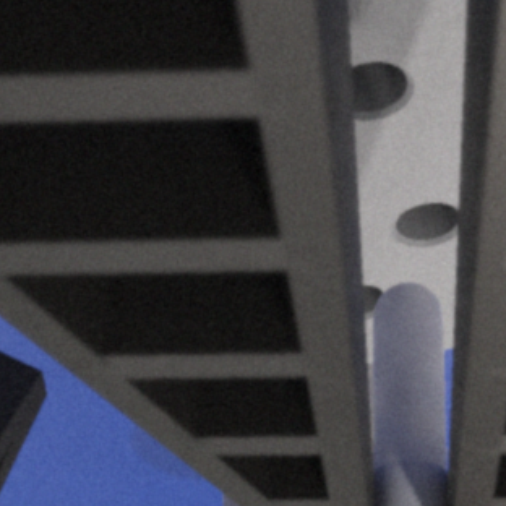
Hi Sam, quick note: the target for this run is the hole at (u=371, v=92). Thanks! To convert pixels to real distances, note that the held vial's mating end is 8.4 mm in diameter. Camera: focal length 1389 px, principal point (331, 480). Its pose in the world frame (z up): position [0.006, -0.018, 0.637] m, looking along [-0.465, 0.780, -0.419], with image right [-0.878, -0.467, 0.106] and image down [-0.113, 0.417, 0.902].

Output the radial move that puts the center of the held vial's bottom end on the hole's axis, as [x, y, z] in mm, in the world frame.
[7.0, -8.5, 0.0]
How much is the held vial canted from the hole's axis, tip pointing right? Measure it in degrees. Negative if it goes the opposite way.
7
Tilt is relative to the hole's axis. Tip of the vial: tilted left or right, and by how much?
Right by 7°
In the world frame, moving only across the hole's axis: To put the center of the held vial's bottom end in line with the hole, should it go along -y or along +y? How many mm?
8.5 mm -y
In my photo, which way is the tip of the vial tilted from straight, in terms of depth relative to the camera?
Toward the camera
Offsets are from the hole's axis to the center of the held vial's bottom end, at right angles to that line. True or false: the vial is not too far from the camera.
False
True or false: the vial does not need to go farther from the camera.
True
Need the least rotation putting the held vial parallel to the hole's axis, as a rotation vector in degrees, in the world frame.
[5, -5, 0]
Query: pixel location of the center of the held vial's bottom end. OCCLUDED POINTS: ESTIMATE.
(407, 287)
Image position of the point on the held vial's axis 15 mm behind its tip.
(409, 398)
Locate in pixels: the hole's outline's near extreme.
(367, 66)
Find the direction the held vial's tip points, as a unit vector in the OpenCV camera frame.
[0.01, -0.93, 0.38]
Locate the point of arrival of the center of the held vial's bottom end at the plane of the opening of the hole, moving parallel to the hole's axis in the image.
(386, 147)
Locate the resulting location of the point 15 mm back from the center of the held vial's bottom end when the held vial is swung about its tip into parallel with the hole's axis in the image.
(424, 395)
